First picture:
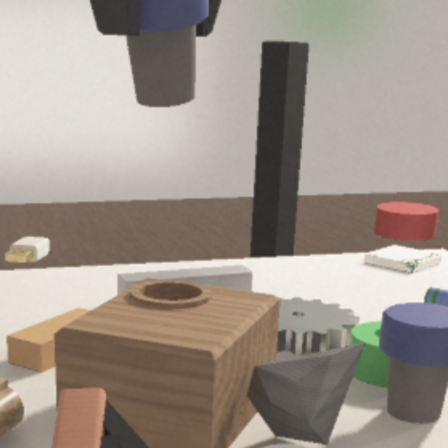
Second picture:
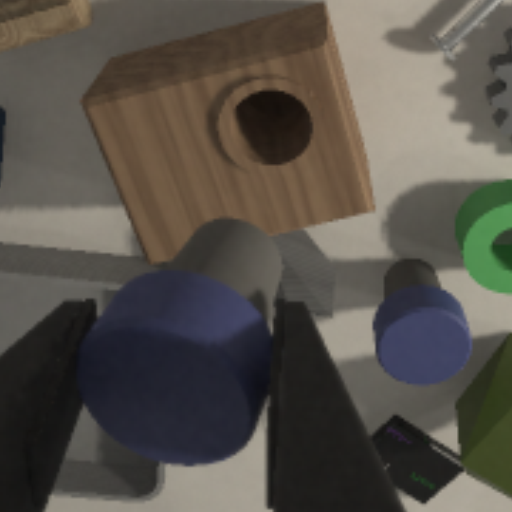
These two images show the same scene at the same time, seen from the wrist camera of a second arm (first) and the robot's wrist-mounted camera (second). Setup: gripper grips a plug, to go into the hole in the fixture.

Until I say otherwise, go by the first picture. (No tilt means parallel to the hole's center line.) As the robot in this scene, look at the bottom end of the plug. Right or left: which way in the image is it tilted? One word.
right

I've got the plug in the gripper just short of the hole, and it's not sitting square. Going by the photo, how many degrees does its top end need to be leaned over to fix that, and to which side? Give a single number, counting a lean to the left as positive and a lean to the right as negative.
-5°

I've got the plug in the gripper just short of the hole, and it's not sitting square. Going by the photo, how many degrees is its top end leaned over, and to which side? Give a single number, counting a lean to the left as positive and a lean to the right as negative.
5°

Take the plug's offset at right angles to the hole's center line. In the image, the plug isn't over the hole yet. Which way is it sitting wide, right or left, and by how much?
Left, 2.8 mm

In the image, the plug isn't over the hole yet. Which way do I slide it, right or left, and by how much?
Right, 2.8 mm

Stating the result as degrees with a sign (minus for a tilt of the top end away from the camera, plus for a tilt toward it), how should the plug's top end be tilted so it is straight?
-12°

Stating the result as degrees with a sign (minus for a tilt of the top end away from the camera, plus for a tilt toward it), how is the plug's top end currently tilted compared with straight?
+12°

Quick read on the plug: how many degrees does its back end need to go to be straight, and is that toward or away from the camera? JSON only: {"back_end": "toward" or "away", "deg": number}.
{"back_end": "away", "deg": 12}

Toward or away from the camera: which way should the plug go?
Away from the camera

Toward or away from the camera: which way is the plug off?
Toward the camera

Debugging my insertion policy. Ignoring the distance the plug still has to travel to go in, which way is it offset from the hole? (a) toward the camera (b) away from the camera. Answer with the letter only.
a
